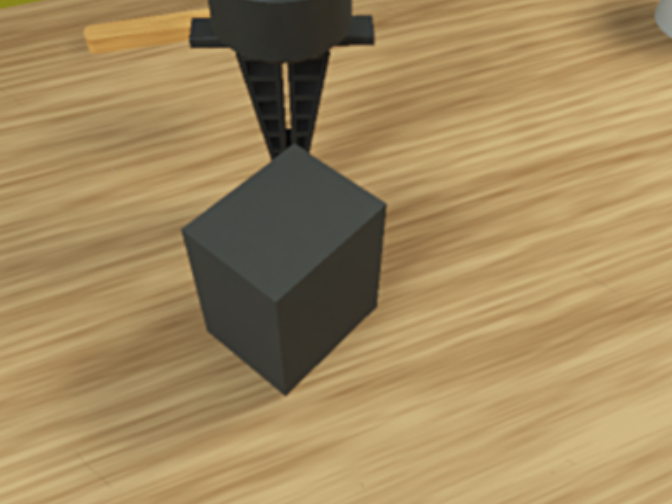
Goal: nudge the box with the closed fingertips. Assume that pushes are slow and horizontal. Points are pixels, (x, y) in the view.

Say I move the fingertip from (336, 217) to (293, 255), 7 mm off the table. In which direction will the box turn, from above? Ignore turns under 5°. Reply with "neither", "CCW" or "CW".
CCW
